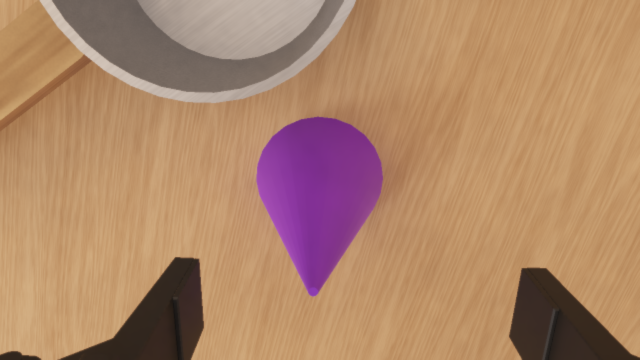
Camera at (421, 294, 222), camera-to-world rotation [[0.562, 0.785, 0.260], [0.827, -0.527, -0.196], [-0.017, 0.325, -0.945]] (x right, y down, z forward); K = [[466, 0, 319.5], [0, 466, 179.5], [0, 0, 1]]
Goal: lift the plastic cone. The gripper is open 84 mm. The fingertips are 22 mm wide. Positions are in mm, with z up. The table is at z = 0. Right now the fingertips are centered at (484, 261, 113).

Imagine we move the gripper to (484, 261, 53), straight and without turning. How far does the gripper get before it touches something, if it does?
All the way

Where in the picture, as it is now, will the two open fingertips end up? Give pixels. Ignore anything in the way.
(241, 208) and (456, 214)
